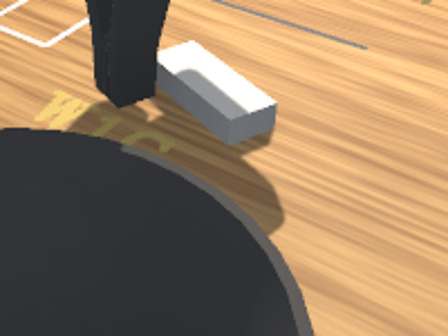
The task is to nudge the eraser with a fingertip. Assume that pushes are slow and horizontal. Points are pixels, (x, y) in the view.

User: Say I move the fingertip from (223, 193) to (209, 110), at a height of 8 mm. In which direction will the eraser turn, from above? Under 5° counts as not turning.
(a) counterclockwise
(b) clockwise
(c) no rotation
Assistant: a
